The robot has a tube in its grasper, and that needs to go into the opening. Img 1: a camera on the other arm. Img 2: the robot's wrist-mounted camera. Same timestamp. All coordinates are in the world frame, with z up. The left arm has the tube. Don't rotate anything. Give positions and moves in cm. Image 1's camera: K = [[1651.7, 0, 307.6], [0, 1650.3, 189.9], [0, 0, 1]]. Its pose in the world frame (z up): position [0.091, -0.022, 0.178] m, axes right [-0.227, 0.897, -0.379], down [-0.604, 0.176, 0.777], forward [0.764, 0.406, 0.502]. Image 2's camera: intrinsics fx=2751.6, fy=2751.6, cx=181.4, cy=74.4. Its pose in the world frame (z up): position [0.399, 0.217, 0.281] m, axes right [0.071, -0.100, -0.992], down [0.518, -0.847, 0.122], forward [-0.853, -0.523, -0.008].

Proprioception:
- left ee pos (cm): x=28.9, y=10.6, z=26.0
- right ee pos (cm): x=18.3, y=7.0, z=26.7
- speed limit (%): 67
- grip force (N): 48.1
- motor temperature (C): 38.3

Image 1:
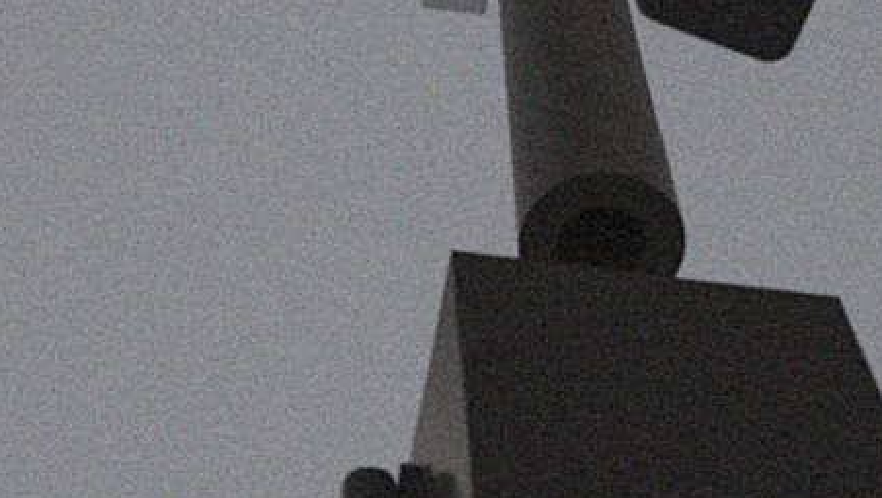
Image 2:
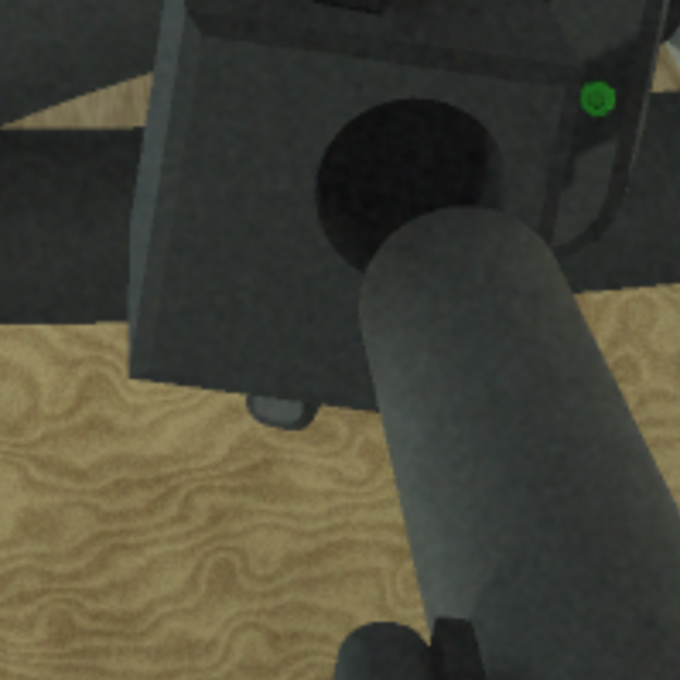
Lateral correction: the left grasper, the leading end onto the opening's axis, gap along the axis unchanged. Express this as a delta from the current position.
x=-0.1, y=0.4, z=0.2
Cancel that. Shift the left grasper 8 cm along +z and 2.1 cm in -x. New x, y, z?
x=26.8, y=10.6, z=34.0
